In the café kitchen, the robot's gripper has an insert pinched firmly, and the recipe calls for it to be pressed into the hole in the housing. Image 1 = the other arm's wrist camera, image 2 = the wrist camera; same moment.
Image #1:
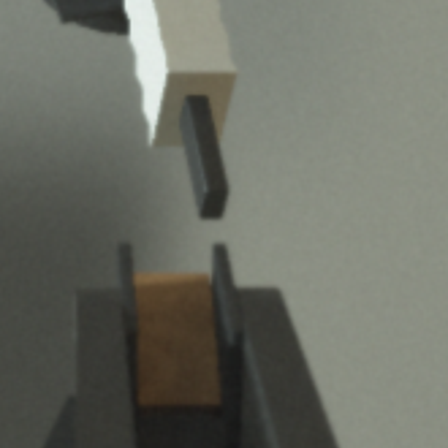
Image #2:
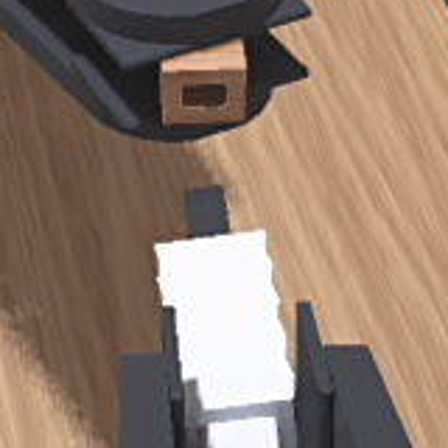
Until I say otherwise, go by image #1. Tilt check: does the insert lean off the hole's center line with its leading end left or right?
right

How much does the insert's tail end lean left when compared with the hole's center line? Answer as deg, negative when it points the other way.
+6

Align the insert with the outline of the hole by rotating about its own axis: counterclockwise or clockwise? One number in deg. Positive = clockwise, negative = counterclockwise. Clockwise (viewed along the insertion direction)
+6

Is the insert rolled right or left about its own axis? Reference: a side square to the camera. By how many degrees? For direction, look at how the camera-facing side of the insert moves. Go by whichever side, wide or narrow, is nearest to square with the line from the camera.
right, 18°

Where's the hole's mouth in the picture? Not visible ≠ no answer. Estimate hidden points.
[167, 303]

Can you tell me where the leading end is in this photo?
[214, 205]

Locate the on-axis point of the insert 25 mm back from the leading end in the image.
[173, 20]

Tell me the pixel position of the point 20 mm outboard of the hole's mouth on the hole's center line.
[157, 133]

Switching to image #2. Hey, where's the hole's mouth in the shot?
[204, 96]

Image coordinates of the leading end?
[203, 196]

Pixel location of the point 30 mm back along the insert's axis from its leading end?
[232, 391]

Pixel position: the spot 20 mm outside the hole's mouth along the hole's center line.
[218, 220]

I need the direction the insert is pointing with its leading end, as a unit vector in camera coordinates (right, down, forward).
[-0.03, -0.48, 0.87]

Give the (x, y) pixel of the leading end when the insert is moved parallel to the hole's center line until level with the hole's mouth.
[197, 133]

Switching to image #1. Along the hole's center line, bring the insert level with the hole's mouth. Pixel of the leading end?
[222, 298]
